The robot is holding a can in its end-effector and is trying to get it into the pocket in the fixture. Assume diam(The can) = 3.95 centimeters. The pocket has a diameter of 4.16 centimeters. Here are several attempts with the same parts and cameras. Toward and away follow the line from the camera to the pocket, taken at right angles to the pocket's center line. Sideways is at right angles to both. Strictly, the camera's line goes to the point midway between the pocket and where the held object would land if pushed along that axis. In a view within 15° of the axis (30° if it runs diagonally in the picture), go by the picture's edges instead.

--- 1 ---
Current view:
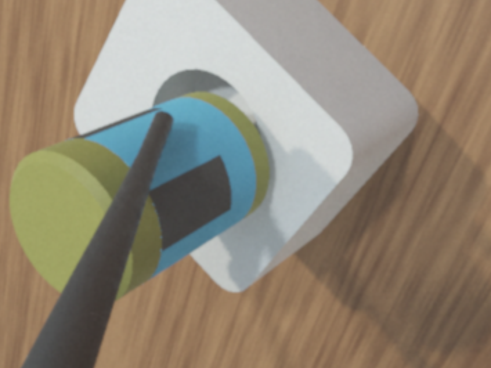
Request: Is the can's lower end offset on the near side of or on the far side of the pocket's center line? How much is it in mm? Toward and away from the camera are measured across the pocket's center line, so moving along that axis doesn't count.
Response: 3 mm to the near side
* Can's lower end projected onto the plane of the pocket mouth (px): (221,154)
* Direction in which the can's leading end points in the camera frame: [0.50, -0.37, 0.79]

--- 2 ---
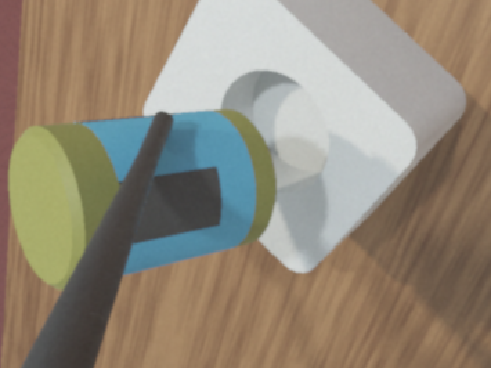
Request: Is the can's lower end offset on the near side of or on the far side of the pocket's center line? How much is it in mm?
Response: 3 mm to the near side
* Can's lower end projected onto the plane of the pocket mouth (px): (288,144)
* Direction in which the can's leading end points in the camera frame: [0.72, -0.16, 0.68]

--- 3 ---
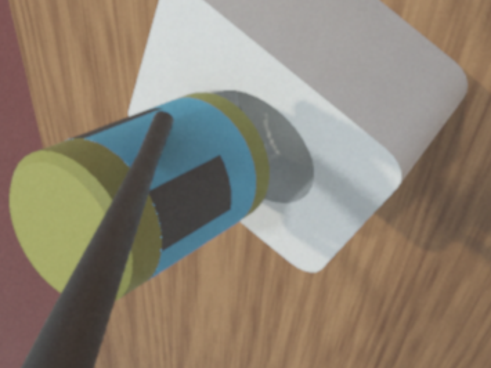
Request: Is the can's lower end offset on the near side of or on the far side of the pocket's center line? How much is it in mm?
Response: 2 mm to the far side
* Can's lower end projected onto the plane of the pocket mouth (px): (237,137)
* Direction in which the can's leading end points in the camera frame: [0.50, -0.37, 0.79]

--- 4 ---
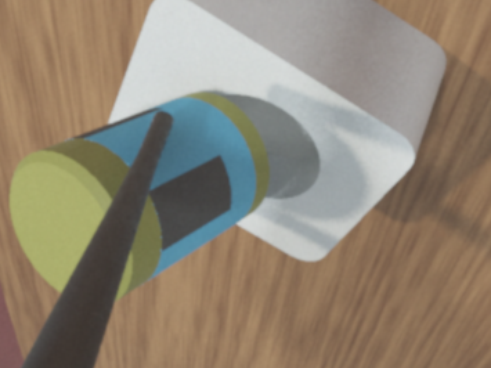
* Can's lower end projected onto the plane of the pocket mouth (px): (229,137)
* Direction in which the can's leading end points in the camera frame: [0.50, -0.37, 0.79]

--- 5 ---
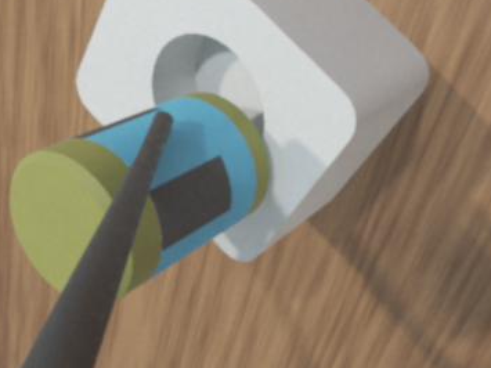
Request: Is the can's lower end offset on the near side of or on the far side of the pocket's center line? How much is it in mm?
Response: 4 mm to the far side
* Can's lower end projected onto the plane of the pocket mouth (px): (219,154)
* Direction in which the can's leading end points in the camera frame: [0.50, -0.37, 0.79]

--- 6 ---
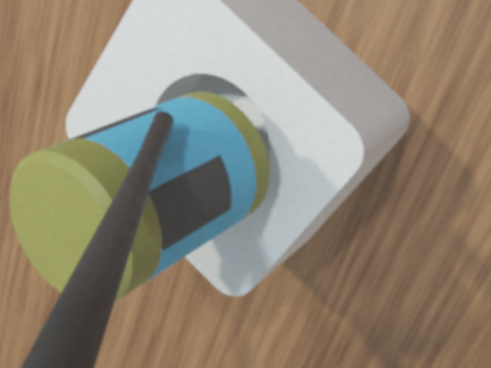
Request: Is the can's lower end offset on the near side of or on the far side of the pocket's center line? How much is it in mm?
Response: 4 mm to the near side
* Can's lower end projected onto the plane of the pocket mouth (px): (225,151)
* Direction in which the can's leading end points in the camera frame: [0.50, -0.37, 0.79]
